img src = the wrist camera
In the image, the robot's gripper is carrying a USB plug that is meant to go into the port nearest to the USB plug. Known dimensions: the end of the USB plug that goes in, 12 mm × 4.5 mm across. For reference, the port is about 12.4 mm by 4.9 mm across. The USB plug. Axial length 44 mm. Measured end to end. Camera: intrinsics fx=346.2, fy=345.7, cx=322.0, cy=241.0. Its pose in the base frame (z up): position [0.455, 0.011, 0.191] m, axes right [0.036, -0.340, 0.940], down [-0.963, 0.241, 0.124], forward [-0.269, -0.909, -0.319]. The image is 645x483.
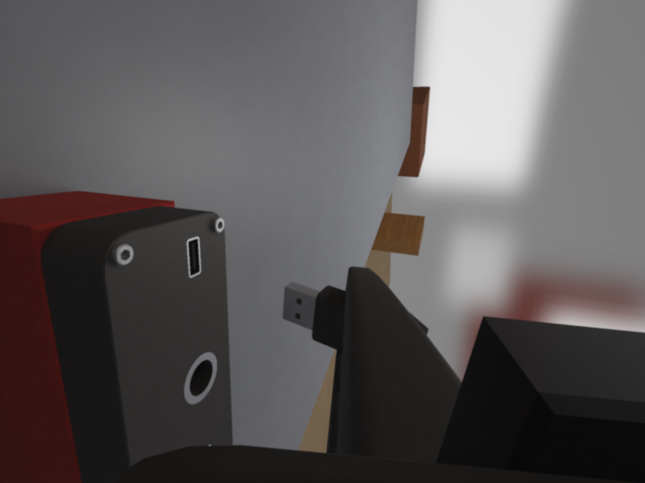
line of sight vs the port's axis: 52°
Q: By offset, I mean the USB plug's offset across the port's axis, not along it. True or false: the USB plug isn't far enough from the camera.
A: False
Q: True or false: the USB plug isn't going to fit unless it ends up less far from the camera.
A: True
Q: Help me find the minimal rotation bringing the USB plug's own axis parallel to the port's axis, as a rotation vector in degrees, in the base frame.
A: [6, 6, 0]
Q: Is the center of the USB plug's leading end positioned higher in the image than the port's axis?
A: no
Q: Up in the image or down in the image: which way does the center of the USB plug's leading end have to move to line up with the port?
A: up
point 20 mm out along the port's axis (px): (244, 265)
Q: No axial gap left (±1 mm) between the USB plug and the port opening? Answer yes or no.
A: no
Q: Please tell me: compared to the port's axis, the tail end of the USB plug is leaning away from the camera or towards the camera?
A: towards
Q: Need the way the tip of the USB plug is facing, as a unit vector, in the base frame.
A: [0.11, -0.11, -0.99]
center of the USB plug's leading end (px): (286, 300)
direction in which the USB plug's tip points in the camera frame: [-0.89, -0.25, 0.39]
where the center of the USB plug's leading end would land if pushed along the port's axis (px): (198, 282)
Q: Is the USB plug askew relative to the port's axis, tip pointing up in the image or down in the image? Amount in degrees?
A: 8° up
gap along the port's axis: 0.035 m
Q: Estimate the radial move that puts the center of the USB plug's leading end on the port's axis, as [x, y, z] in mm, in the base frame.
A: [10.0, 1.4, 0.0]
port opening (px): (194, 257)
